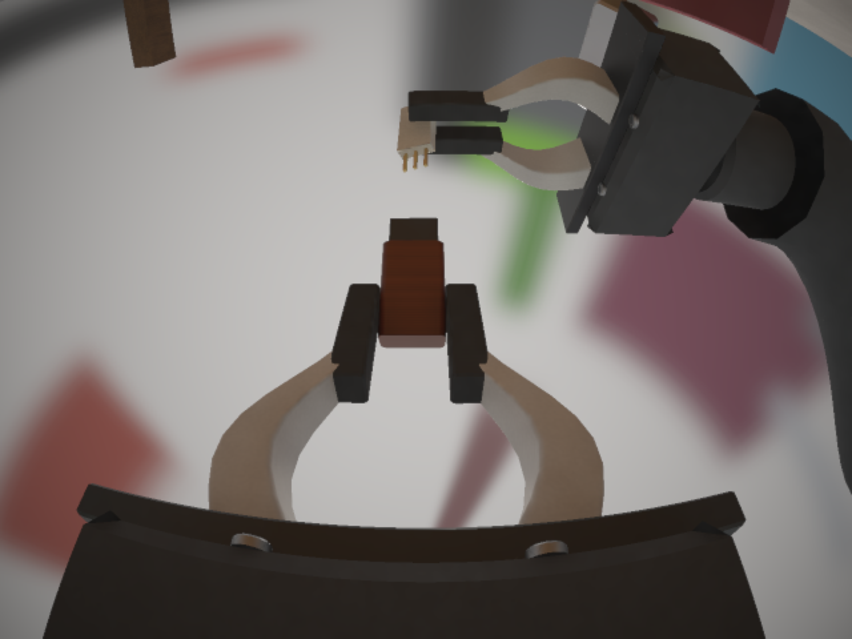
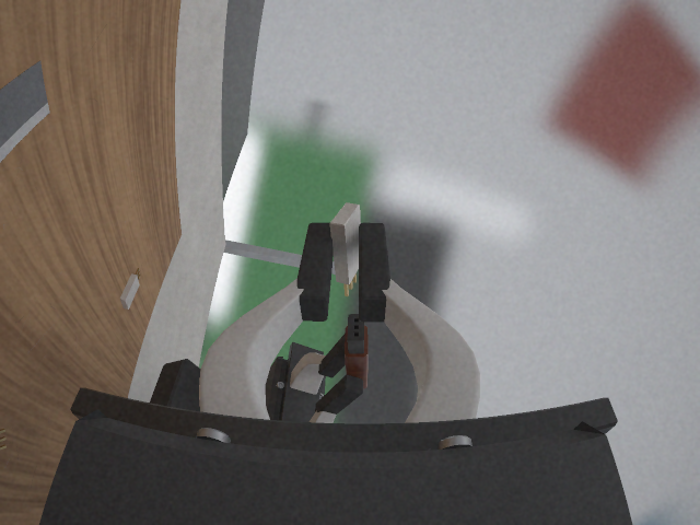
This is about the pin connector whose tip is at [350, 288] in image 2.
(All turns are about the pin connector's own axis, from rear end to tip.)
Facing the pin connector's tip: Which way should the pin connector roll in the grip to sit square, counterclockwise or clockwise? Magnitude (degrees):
clockwise, 21°
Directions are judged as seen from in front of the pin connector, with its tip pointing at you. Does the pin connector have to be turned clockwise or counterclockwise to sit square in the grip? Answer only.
clockwise
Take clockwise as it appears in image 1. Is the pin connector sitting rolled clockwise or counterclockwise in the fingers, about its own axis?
counterclockwise
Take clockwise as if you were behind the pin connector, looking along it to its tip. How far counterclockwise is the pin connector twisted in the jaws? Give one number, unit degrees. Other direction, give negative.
-21
